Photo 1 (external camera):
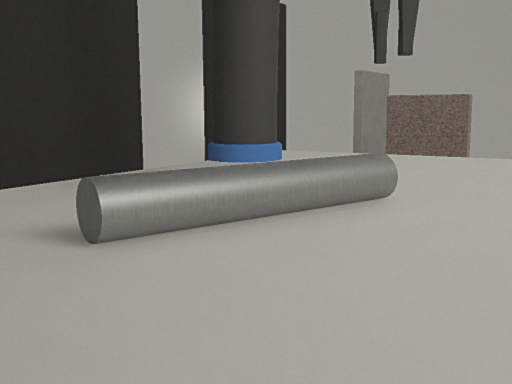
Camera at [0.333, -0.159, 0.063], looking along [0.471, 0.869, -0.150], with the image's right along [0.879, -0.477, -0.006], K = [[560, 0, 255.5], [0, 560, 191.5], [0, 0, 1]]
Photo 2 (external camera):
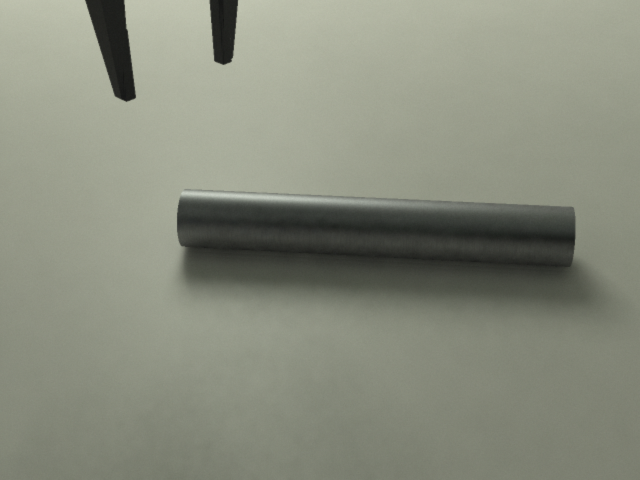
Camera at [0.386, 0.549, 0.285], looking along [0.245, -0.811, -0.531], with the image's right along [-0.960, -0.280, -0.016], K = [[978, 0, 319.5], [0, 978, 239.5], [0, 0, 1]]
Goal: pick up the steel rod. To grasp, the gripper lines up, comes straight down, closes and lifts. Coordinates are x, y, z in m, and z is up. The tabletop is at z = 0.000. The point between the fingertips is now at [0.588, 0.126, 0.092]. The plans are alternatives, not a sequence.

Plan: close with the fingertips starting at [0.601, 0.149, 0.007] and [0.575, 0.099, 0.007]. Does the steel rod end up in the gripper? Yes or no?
No

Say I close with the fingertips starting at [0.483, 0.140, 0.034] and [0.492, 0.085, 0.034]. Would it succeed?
No

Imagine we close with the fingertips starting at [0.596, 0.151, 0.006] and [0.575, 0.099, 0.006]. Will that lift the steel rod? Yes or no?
No

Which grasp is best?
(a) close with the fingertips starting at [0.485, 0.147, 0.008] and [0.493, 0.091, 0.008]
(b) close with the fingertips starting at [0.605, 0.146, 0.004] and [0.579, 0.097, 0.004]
(a)

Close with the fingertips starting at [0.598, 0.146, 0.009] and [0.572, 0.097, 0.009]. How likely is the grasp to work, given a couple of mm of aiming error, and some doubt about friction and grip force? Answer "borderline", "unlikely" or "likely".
unlikely

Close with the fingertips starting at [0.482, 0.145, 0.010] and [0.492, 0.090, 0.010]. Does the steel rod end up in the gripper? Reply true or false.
true

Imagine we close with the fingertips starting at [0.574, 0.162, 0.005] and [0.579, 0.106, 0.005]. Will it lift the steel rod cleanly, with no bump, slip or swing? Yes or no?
No

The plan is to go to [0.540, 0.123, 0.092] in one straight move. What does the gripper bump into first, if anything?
Nothing

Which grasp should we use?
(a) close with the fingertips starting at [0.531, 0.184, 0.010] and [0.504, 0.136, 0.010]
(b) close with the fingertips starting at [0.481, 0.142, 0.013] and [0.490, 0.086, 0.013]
(b)

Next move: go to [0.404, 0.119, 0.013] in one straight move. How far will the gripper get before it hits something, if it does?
About 0.165 m

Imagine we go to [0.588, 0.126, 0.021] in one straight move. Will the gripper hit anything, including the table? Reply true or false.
false
